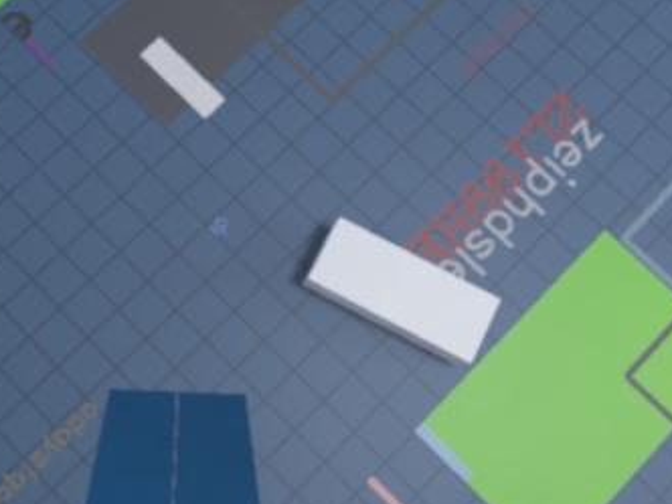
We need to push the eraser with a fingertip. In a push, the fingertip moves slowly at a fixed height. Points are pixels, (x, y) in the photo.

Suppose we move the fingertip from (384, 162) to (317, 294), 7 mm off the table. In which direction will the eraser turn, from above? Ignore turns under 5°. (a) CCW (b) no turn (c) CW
a
